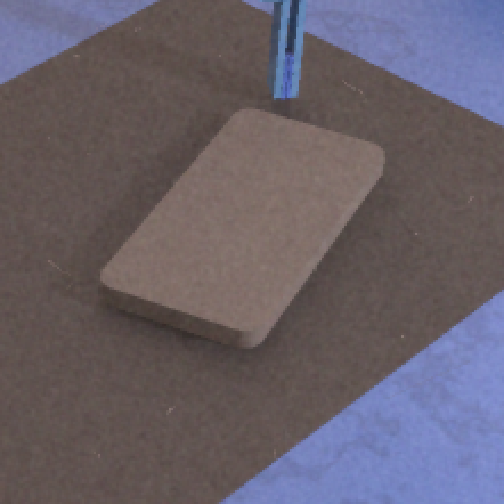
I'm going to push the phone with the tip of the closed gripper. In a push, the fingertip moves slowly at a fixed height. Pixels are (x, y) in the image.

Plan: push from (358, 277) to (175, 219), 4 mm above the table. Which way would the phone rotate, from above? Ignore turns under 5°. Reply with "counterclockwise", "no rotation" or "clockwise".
clockwise
